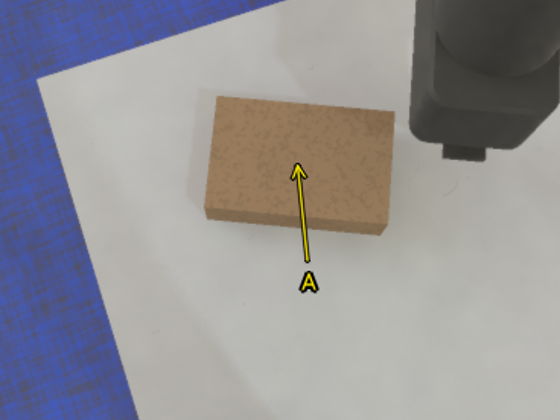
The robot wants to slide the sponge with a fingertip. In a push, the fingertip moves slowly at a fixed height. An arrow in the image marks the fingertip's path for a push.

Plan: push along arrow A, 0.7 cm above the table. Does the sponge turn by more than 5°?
No.
